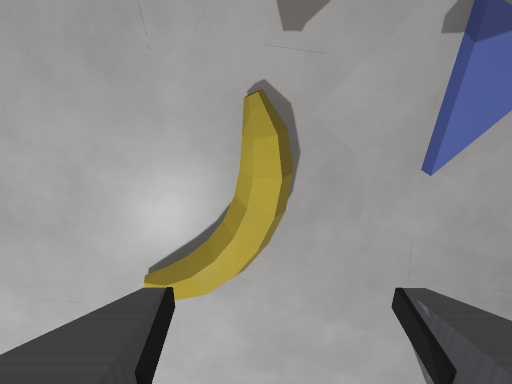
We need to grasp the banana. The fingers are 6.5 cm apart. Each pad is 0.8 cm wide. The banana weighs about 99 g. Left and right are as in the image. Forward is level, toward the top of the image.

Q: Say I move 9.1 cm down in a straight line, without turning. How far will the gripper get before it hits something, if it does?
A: All the way
